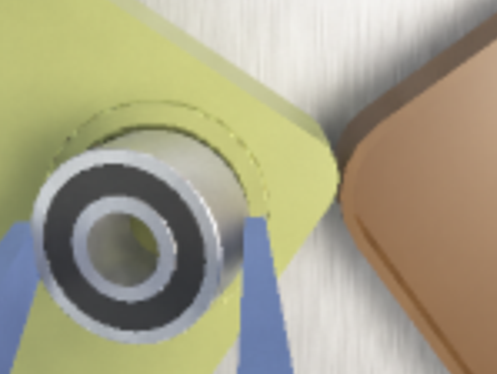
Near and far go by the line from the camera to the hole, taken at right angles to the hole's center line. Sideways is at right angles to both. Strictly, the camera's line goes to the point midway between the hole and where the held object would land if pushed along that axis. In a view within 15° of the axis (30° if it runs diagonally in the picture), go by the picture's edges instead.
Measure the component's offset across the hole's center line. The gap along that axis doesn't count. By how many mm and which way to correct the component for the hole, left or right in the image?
1.6 mm left

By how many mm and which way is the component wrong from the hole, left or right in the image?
1.6 mm right

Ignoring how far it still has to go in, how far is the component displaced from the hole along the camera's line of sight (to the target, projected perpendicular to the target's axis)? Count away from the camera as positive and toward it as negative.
-1.5 mm

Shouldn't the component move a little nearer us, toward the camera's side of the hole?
No

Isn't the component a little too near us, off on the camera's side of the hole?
Yes

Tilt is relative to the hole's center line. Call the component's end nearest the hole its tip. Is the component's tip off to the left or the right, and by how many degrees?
The right, 13°

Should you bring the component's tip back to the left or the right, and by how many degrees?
The left, 13°

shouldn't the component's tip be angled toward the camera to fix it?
no

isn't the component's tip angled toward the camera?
yes
